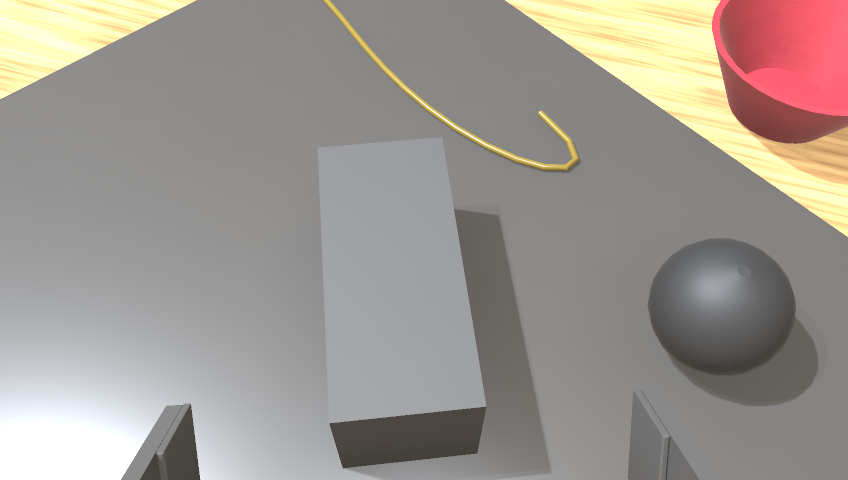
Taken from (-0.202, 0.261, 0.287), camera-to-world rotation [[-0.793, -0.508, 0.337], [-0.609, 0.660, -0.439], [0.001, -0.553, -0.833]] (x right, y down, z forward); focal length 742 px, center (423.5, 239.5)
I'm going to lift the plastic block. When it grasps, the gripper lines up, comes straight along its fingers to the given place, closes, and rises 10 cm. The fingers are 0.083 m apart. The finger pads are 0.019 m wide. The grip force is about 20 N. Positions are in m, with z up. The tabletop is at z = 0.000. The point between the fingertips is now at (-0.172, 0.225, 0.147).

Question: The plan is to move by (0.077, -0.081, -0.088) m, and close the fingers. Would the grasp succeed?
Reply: No

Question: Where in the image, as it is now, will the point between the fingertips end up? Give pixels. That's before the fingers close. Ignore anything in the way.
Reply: (388, 225)

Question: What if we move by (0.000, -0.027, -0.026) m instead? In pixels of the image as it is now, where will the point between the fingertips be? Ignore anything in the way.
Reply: (486, 386)

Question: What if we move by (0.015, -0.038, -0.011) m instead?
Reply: (463, 290)
